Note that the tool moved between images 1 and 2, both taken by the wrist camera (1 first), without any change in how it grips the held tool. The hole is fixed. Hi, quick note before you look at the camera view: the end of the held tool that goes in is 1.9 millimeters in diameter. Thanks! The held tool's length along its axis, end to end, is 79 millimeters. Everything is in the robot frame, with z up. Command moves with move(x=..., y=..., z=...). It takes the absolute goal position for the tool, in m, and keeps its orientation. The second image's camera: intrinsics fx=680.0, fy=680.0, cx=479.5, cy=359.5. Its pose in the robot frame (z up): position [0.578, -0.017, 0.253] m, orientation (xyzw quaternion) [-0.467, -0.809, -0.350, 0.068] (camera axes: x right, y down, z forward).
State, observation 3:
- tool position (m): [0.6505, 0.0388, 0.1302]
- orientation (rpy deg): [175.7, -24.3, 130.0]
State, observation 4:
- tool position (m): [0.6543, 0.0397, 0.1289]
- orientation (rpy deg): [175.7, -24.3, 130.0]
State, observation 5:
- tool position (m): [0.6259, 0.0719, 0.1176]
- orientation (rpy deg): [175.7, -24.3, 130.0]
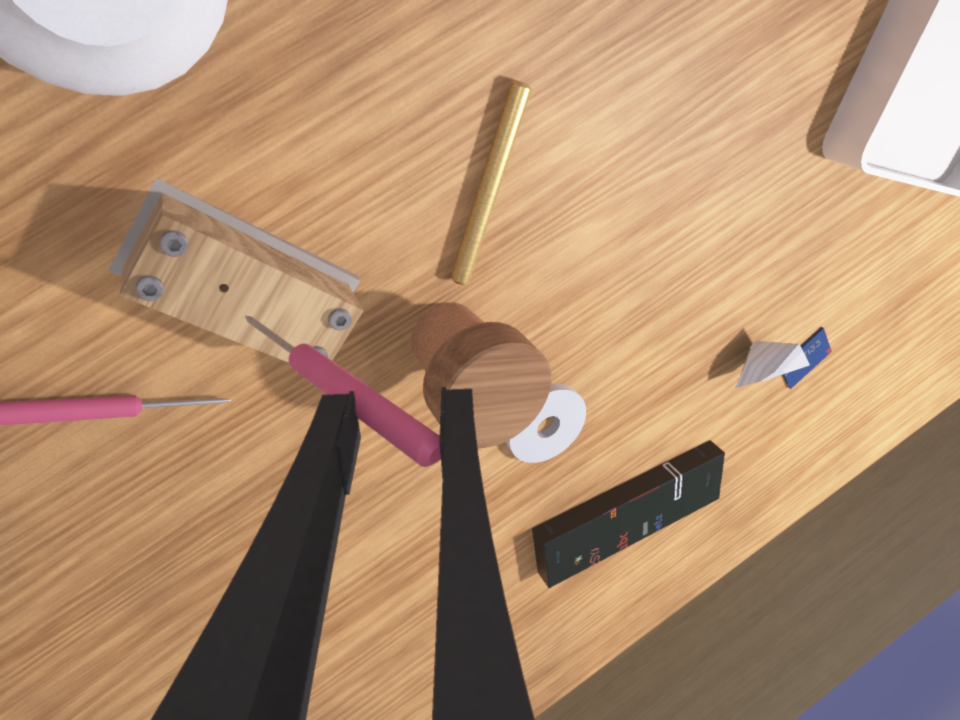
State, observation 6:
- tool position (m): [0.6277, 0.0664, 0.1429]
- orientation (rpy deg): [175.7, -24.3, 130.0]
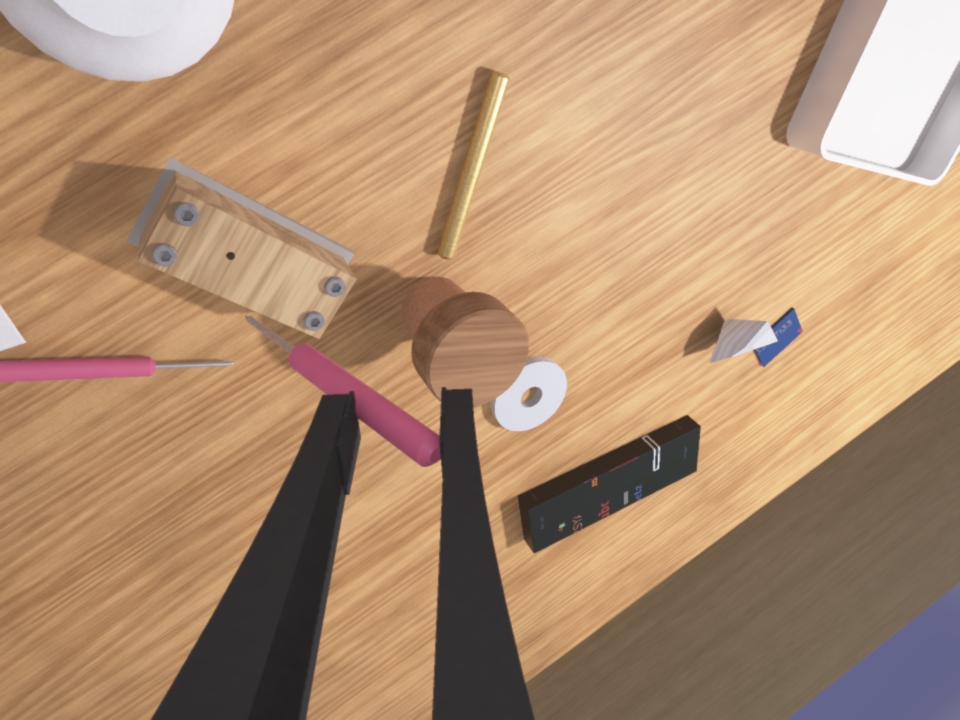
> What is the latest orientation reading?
[175.7, -24.3, 130.0]

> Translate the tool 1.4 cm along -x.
move(x=0.6137, y=0.0664, z=0.1429)

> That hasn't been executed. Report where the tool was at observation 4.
[0.6543, 0.0397, 0.1289]

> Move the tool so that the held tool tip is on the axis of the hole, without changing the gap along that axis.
move(x=0.6265, y=0.0654, z=0.1428)
